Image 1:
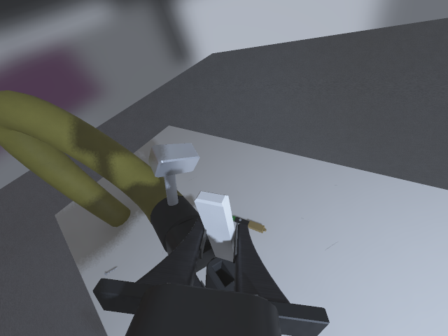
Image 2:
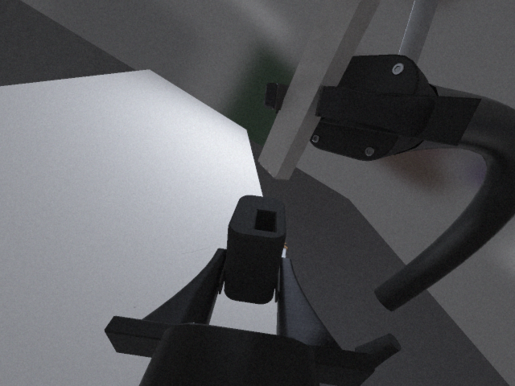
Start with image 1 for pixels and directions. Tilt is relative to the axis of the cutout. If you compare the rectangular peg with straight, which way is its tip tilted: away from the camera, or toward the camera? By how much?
Away from the camera, 10.8 degrees
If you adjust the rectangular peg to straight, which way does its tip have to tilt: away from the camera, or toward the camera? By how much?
Toward the camera, 10.8 degrees
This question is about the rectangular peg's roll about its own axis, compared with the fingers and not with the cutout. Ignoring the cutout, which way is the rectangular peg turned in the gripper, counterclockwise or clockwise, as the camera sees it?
It's turned clockwise in the gripper.
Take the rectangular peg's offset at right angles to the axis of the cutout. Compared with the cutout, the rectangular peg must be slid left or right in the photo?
Left
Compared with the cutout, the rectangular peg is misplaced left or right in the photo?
Right
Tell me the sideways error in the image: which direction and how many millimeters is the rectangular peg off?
Right, 1.1 mm
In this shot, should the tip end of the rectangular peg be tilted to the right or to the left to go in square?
It should be tilted to the left.
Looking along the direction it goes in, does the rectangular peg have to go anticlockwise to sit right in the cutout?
No
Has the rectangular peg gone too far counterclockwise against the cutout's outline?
Yes
